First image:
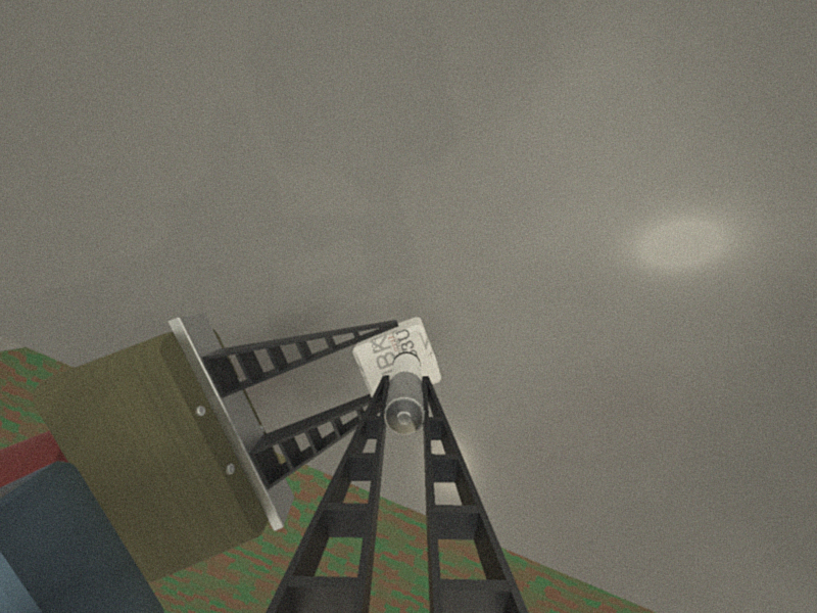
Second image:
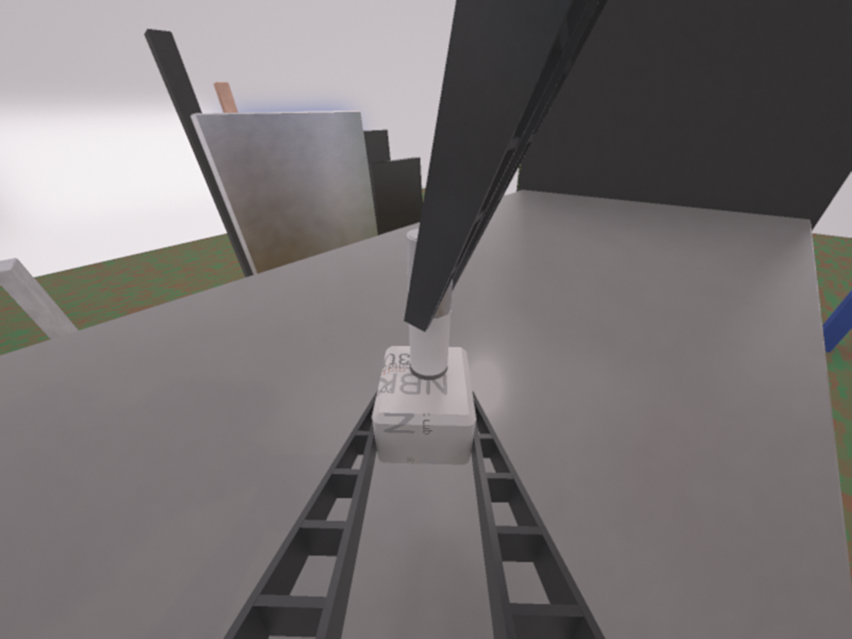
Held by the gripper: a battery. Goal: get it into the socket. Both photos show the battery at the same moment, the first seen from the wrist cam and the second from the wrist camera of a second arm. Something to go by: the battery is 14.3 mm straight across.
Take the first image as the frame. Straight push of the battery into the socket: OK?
Yes. It's lined up and straight, so guide it straight in.
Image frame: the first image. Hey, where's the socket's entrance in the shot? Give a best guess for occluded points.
[406, 365]
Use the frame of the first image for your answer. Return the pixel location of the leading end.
[406, 366]
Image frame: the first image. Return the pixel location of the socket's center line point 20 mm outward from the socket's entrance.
[405, 380]
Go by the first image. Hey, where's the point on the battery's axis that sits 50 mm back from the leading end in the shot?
[404, 417]
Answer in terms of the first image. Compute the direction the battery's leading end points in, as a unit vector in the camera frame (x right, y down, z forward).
[0.01, -0.15, 0.99]
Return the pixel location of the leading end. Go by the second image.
[428, 363]
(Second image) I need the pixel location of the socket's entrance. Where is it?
[428, 366]
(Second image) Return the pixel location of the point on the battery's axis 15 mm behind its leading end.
[429, 331]
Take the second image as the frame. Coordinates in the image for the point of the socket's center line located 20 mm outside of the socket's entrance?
[429, 323]
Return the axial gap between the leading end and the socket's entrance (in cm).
0.17 cm
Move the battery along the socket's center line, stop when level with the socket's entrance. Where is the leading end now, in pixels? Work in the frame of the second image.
[428, 366]
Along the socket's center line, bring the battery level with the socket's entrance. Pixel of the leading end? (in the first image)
[406, 365]
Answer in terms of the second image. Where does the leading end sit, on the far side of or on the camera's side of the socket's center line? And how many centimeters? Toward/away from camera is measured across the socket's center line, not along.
0.00 cm
